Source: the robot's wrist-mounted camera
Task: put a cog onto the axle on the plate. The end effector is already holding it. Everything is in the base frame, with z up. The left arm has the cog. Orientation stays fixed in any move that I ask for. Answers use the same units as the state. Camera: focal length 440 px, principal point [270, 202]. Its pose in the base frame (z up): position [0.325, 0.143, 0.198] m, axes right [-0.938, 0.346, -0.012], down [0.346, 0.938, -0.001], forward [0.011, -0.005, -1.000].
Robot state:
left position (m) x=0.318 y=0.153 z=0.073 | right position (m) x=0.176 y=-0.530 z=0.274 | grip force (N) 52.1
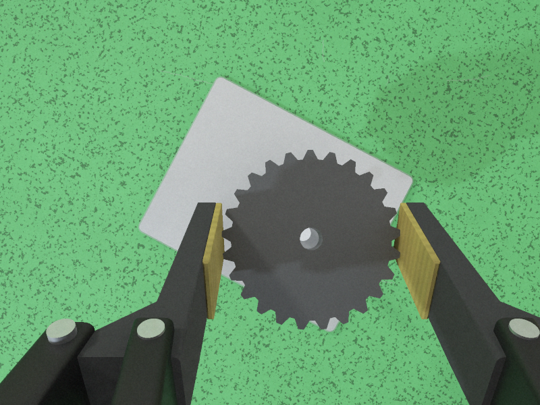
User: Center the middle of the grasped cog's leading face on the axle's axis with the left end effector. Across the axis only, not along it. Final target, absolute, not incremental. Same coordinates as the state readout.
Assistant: x=0.318 y=0.153 z=0.073
